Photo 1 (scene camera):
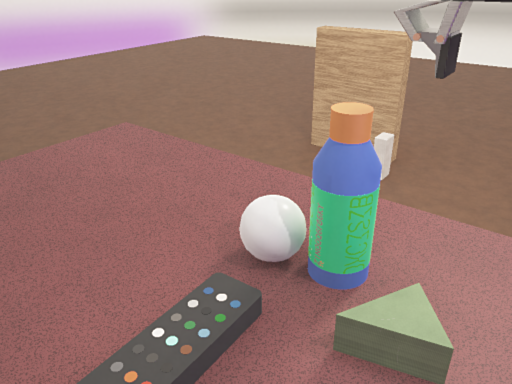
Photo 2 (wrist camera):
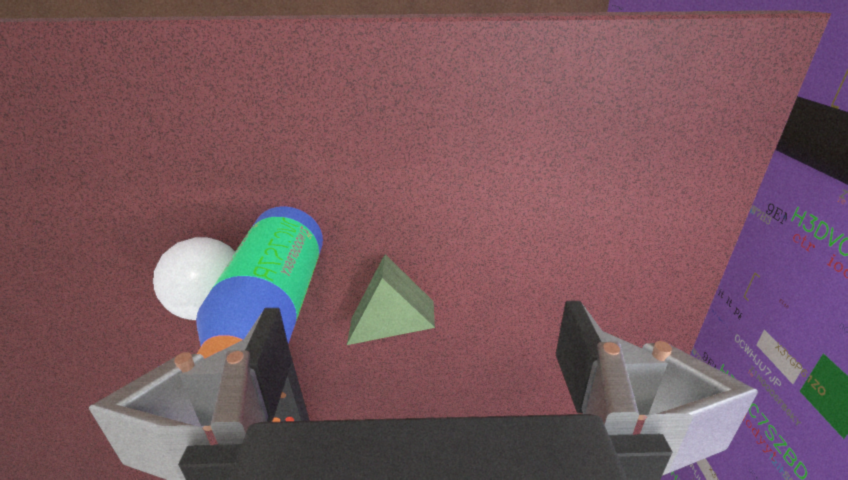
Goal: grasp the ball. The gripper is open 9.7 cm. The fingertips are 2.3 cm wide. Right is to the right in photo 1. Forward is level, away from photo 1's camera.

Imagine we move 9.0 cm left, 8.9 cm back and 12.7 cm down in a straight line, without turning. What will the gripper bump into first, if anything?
The bottle
